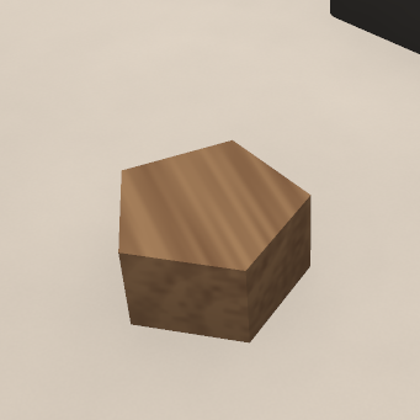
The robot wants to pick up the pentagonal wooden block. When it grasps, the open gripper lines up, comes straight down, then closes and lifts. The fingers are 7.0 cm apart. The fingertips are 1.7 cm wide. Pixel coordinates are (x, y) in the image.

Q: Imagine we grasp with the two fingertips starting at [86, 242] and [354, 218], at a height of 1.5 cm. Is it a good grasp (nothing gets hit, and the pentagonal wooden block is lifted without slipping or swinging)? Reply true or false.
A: true
